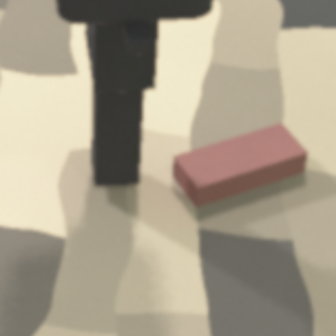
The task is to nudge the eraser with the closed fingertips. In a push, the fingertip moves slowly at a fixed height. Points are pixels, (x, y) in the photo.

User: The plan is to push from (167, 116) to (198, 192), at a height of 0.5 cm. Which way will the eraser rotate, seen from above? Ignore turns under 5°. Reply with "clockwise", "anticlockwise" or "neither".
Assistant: anticlockwise
